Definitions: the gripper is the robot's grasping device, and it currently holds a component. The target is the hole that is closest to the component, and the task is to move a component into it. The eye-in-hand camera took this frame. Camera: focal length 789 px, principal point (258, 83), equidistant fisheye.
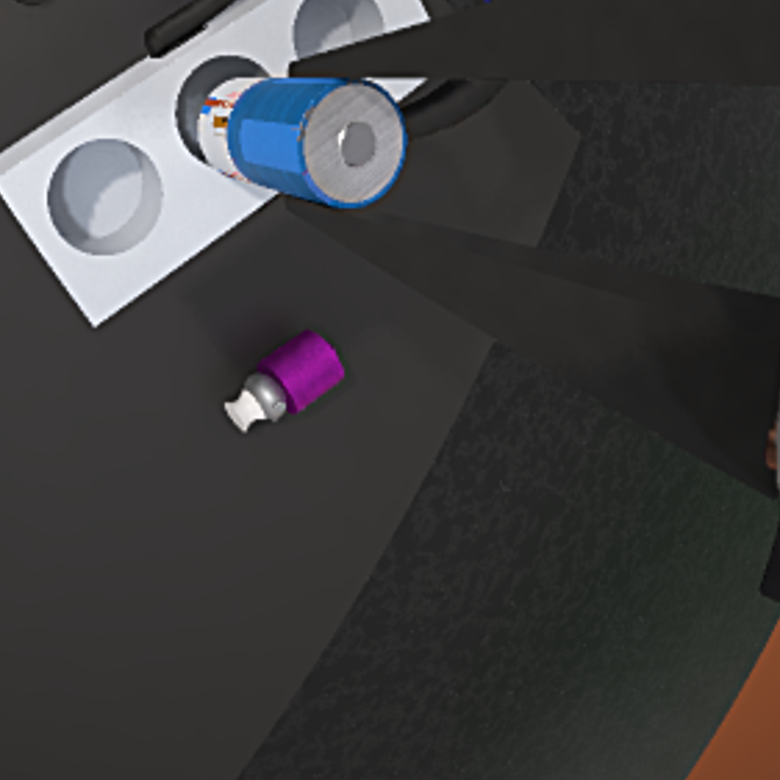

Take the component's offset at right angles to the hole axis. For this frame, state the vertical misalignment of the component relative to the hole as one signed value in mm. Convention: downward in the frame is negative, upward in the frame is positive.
-3.2 mm
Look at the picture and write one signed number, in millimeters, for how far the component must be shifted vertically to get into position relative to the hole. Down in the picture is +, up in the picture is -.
-3.2 mm
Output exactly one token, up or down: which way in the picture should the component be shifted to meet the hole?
up
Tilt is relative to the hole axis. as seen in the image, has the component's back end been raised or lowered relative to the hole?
it's been raised.
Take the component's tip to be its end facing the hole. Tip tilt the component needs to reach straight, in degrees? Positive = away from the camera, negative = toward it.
+2°
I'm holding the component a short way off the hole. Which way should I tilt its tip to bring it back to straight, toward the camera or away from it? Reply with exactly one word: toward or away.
away
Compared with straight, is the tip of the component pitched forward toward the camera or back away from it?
The tip is pitched forward toward the camera.
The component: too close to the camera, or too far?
Too far
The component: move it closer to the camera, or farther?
Closer
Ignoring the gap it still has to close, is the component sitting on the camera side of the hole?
No
